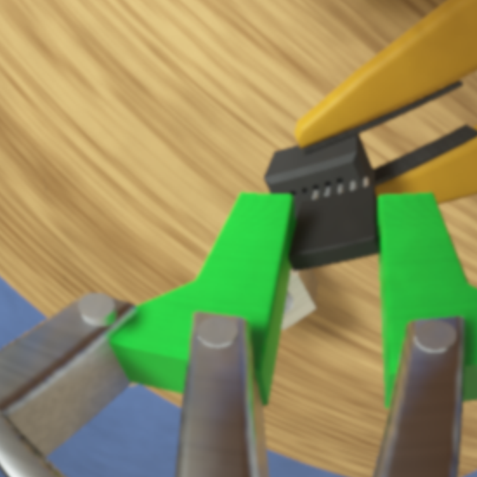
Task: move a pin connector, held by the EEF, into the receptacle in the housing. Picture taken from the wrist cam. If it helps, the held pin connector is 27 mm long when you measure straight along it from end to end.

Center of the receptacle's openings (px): (316, 187)
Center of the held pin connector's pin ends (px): (341, 186)
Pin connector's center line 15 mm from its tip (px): (337, 221)
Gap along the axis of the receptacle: 2.2 mm
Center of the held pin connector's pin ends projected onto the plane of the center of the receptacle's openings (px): (341, 181)
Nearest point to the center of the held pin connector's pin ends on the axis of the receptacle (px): (315, 192)
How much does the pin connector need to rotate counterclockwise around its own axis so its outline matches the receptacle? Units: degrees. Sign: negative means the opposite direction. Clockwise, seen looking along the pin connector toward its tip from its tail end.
2
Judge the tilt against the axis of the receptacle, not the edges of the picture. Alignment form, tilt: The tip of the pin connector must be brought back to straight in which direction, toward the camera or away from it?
The tip must be brought back 2° toward the camera.
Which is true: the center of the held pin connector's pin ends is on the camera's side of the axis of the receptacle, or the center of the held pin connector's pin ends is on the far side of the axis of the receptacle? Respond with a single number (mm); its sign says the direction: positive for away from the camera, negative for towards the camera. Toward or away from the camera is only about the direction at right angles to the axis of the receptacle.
-2.1
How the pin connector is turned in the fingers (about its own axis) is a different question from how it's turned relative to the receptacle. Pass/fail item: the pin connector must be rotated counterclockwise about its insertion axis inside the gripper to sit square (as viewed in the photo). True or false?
False
